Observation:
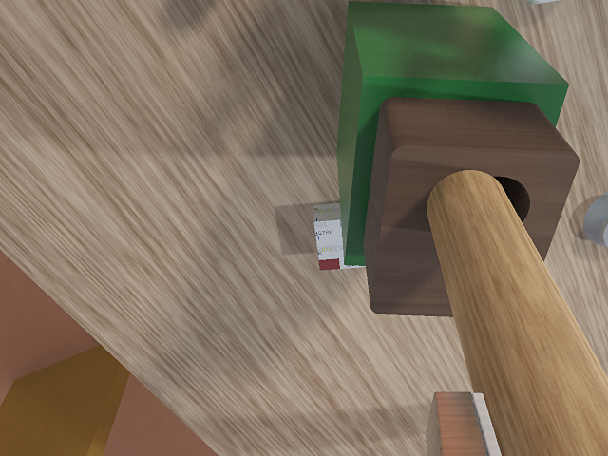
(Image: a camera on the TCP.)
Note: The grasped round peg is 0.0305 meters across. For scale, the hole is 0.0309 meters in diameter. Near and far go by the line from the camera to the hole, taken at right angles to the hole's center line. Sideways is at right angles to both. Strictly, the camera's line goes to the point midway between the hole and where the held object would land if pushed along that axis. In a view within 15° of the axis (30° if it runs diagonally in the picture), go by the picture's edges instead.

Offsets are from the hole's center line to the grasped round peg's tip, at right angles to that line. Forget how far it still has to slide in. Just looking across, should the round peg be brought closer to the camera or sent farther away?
farther away
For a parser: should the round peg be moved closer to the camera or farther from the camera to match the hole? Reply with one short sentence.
It should be moved farther from the camera.
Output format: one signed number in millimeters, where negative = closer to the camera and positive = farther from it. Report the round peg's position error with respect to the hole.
-7.7
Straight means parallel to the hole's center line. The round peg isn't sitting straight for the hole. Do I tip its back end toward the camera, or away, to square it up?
Away
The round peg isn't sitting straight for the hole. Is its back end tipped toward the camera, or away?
Toward
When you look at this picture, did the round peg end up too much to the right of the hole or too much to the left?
left
